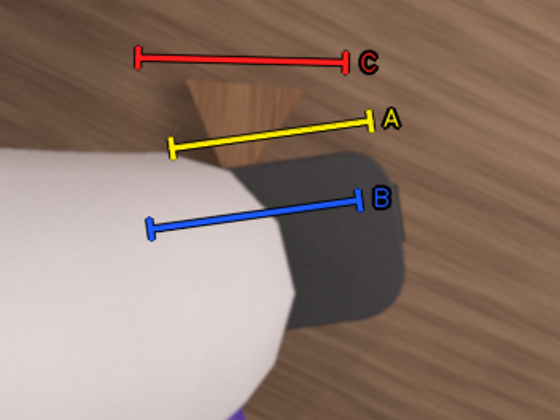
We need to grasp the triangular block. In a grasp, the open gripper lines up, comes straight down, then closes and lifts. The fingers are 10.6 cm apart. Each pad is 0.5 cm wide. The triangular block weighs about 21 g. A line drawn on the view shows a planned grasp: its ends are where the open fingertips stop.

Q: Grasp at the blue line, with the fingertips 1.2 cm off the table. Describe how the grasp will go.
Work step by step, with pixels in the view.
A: Open fingertips: (150, 229) and (359, 200)
Way in: clear.
Between the pads: nothing. They close 1.0 cm to the side of it.
Answer: The fingers miss it, and close on air.
